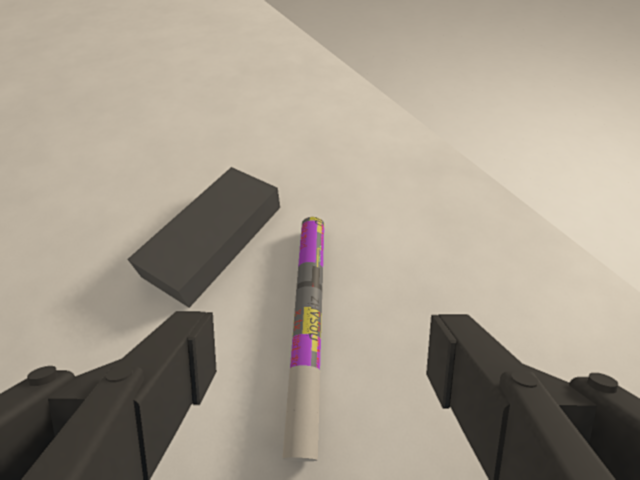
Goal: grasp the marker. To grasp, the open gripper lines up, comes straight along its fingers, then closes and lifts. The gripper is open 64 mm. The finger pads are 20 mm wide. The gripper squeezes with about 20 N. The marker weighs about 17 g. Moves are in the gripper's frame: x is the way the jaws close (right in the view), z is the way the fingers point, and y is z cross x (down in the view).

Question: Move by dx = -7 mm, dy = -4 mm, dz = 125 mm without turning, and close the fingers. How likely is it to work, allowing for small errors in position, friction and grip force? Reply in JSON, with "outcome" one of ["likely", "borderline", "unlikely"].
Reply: {"outcome": "borderline"}
